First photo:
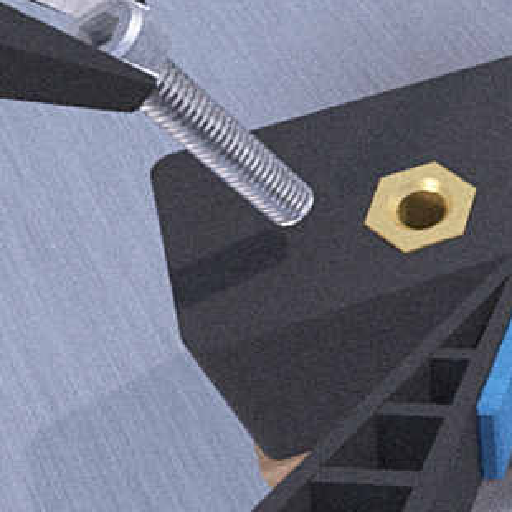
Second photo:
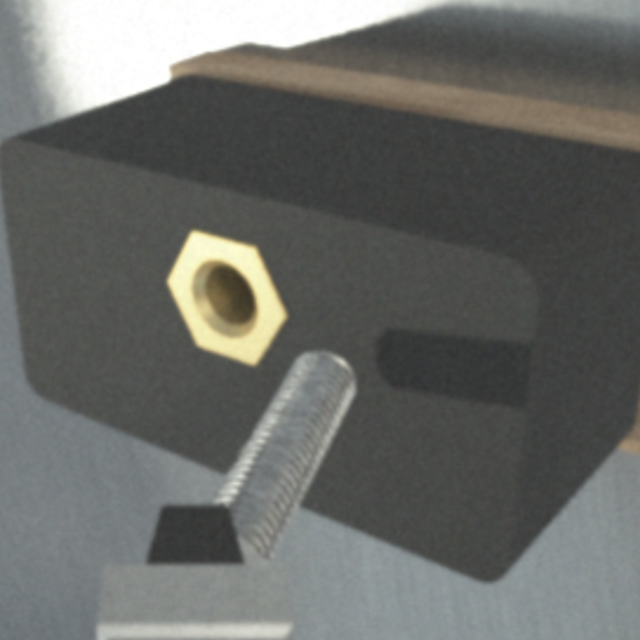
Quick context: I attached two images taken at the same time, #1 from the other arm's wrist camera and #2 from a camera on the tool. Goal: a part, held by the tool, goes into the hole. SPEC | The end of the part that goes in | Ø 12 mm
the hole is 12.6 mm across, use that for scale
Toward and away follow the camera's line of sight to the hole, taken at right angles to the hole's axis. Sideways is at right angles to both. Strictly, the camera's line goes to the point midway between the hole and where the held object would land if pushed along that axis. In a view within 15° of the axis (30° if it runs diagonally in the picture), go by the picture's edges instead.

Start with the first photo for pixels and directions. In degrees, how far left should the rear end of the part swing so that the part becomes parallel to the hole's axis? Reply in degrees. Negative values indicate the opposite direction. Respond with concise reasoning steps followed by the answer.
Tip at [292, 205]
50 mm back along its center line: [147, 77]
If it were straight, that would be at [220, 53]
The difference has a component of 78.9 px left
At about 5.21 px/mm, that's 78.9 / 5.21 = 15.1 mm
Its rear end leans asin(15.1 / 50) = 18° that way, so its tip points right
Final answer: -18

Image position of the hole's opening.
[420, 204]

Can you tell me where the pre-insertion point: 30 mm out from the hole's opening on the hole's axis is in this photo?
[394, 123]

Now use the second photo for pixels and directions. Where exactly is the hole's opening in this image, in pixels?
[224, 299]

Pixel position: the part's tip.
[324, 379]

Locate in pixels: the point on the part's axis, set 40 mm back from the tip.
[249, 514]

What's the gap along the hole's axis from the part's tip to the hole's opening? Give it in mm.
8.4 mm

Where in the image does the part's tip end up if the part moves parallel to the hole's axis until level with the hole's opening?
[350, 360]

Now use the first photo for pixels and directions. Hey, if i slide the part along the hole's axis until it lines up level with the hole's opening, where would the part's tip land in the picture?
[302, 226]
